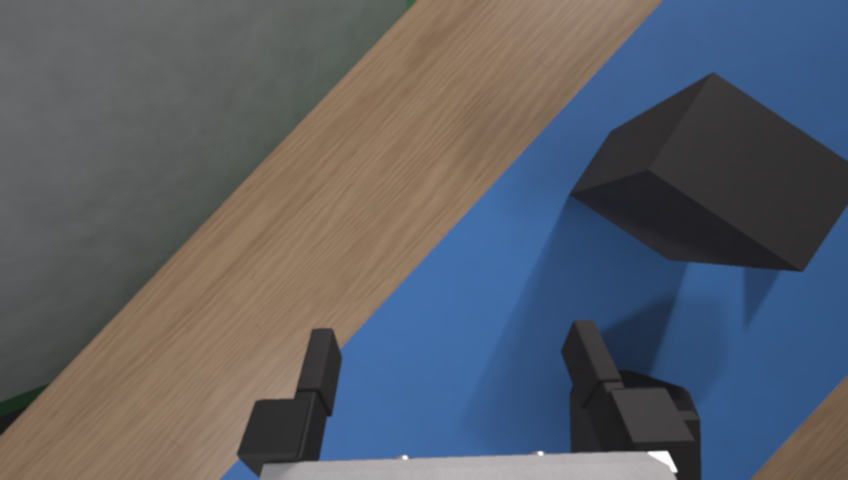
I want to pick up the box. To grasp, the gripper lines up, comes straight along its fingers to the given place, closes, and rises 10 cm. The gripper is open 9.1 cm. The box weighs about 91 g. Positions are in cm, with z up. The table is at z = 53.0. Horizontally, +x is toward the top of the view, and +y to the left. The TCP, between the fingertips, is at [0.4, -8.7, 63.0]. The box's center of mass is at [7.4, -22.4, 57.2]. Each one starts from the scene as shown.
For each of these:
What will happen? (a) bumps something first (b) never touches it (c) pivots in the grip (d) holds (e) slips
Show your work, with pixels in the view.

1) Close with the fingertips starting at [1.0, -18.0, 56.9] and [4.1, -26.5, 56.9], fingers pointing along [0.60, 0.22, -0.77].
Open fingertips: [605, 298] and [754, 244]
Their height above the table: 3.9 cm
Way in: clear.
The fingers overlap it by 1.4 cm from their tips.
They meet a corner or a slope.
That's too steep for friction to hold.
Answer: e

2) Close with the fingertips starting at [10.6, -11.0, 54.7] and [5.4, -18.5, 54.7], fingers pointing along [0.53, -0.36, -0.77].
Open fingertips: [478, 142] and [595, 223]
Their height above the table: 1.7 cm
Way in: clear.
Between the pads: nothing. They close 0.6 cm to the side of it.
Answer: b
